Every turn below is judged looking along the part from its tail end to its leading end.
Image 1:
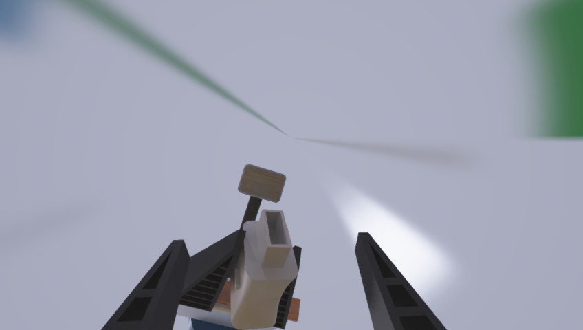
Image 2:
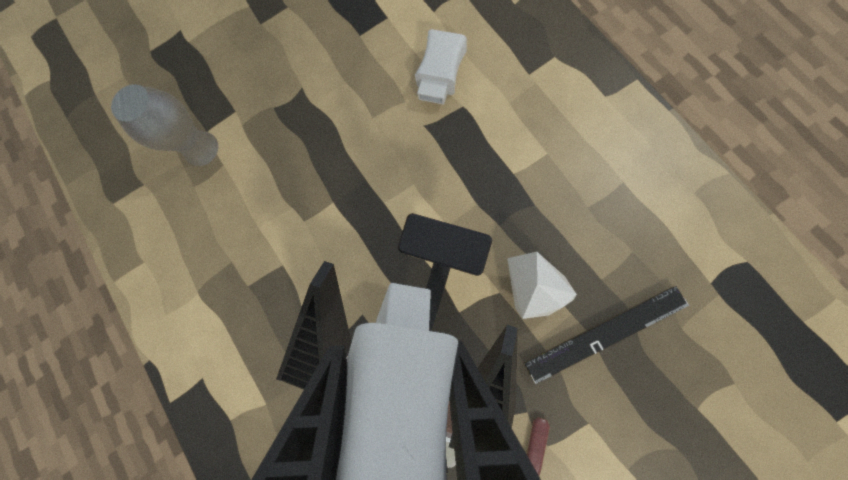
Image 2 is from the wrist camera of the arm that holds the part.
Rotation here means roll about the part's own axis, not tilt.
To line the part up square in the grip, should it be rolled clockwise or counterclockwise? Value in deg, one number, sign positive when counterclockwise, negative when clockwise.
14
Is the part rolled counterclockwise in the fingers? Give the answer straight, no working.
No
